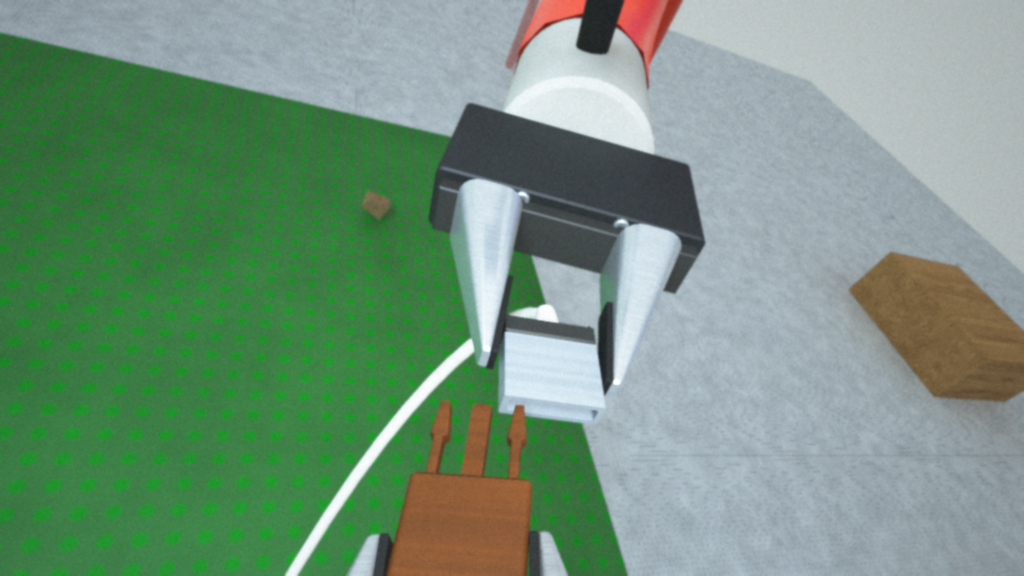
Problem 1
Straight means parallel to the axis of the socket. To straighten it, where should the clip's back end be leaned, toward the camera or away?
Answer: It should be leaned away from the camera.
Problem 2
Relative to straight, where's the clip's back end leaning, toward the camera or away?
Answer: It's leaning toward the camera.
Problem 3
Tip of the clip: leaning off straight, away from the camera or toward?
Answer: Away
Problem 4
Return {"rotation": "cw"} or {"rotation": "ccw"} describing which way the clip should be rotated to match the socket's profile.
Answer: {"rotation": "cw"}
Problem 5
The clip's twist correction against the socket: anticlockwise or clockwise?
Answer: The twist correction is clockwise.
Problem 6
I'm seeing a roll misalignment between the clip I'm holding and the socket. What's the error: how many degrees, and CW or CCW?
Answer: 15.0° CCW
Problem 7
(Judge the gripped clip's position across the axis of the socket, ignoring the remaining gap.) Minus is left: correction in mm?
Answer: 16.9 mm
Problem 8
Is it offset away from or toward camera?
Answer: Toward
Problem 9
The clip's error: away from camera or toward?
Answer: Toward the camera.
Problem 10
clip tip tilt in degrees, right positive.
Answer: 5.5
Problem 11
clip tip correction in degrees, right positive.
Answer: -5.5
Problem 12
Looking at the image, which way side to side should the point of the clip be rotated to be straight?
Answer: Left
